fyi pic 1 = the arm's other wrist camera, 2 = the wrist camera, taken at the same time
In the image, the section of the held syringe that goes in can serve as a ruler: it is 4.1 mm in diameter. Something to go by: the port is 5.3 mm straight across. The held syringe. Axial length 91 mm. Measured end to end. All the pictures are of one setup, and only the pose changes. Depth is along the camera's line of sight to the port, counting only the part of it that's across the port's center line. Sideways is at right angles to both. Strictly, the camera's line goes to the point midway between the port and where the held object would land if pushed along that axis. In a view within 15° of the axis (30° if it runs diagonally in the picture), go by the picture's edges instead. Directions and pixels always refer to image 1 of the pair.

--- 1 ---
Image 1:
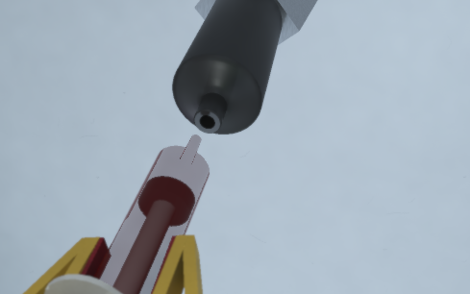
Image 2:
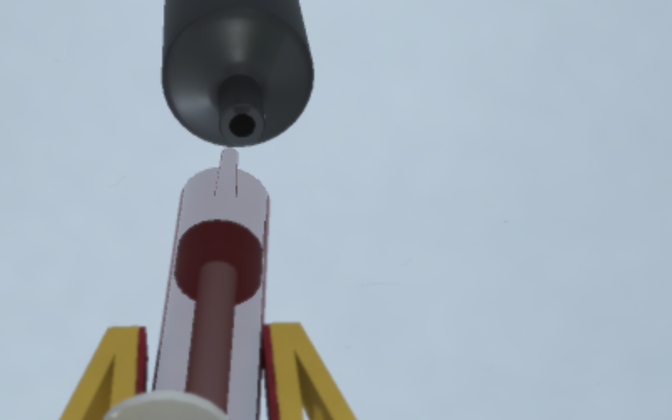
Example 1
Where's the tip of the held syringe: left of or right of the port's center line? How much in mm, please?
left, 1.3 mm

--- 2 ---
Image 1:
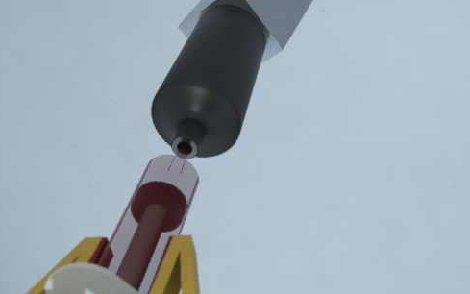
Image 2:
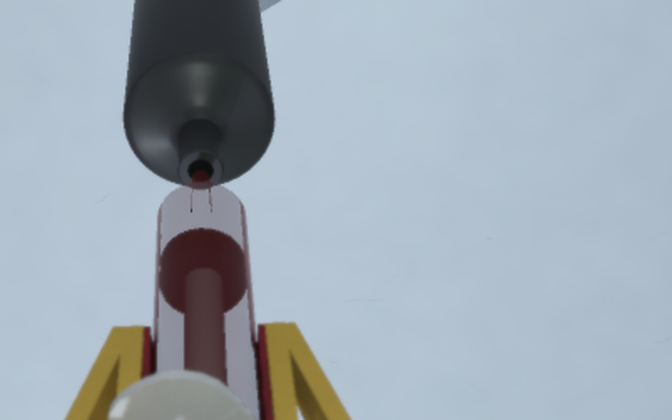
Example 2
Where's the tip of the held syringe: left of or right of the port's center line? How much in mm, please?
0.0 mm

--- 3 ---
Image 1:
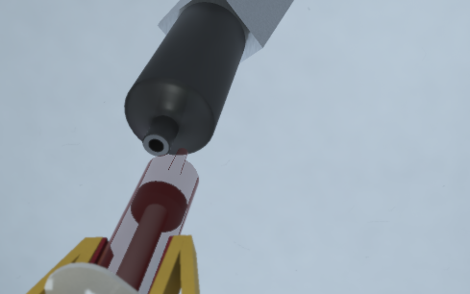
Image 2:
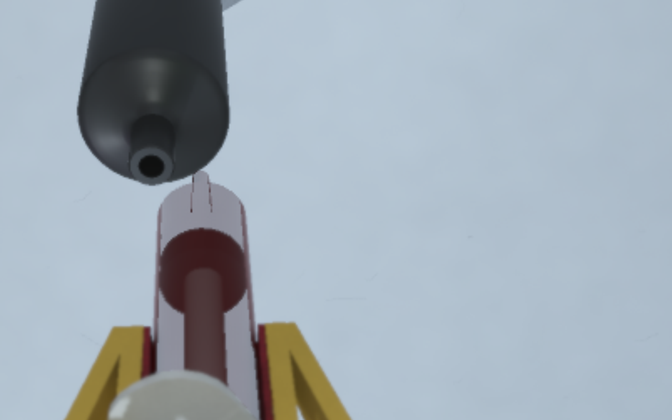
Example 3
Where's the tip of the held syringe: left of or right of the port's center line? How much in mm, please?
right, 8.7 mm

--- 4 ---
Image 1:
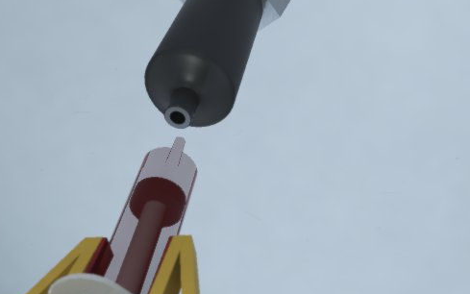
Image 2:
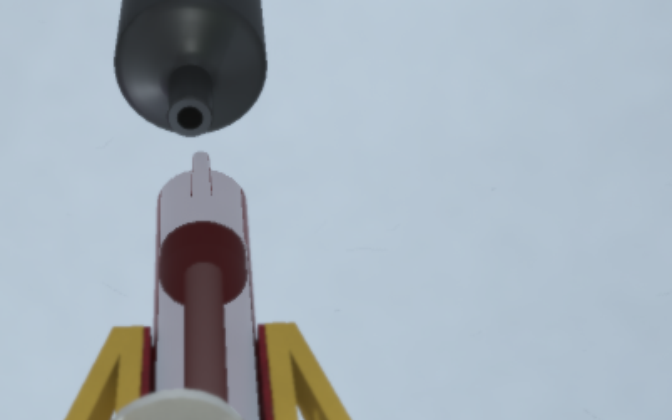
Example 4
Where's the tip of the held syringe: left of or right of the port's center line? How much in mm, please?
right, 3.7 mm

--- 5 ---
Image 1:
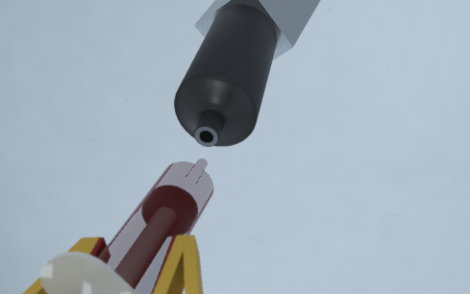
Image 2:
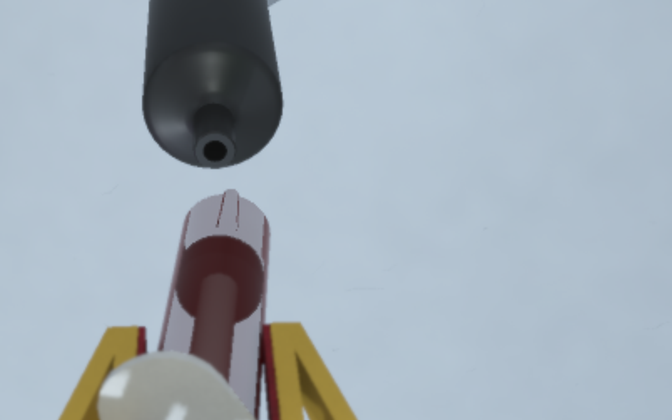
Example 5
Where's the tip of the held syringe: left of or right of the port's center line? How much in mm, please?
right, 1.9 mm

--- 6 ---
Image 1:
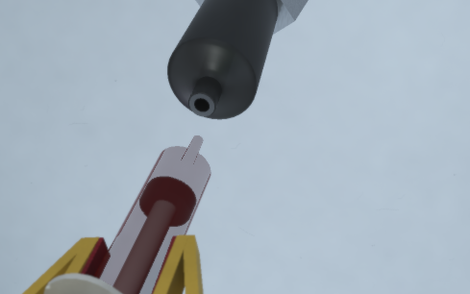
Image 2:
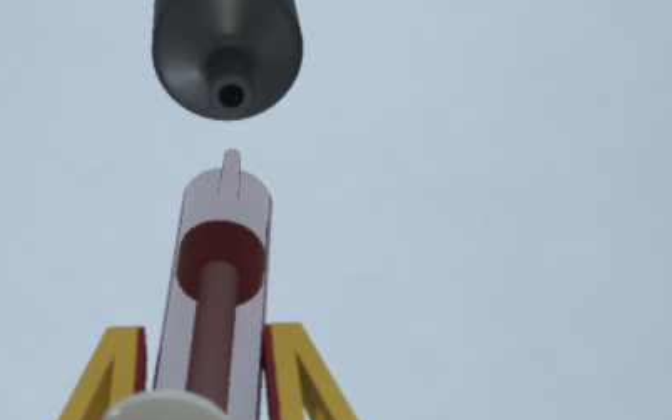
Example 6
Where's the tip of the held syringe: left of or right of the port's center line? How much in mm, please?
right, 3.1 mm
